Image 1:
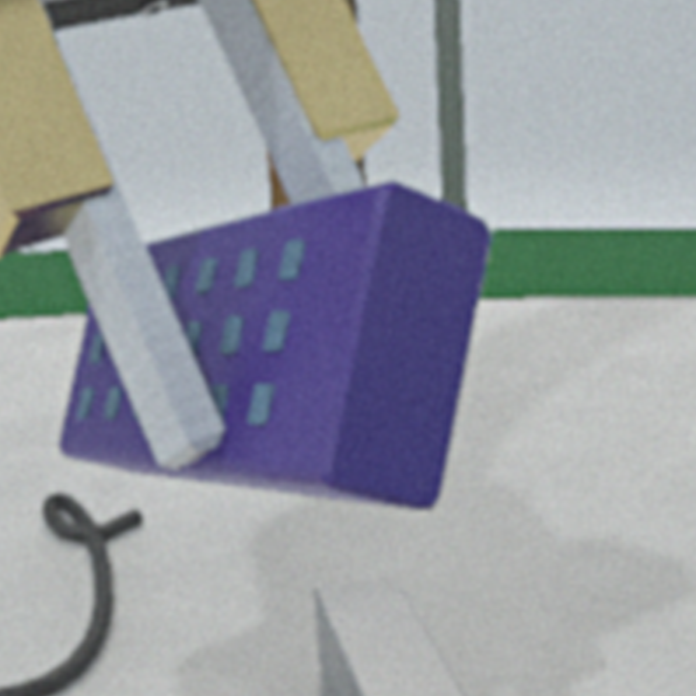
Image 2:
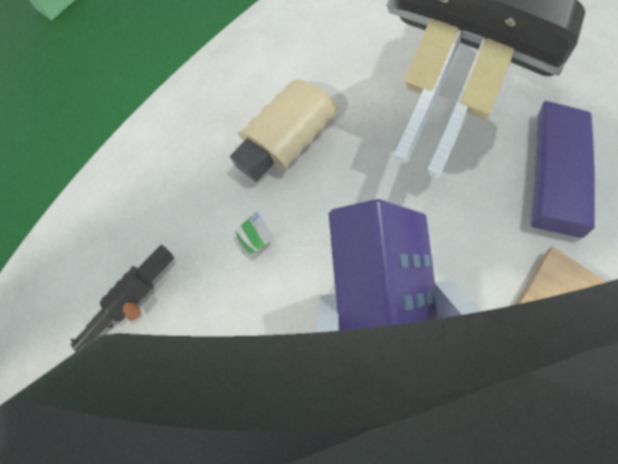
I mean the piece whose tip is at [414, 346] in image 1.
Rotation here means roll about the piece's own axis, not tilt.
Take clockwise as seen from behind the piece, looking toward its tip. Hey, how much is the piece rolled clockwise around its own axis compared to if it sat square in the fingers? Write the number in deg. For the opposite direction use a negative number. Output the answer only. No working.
-31

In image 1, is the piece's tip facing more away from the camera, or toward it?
Toward

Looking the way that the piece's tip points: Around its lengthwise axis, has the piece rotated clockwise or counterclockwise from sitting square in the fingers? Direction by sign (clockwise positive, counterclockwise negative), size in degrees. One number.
-31
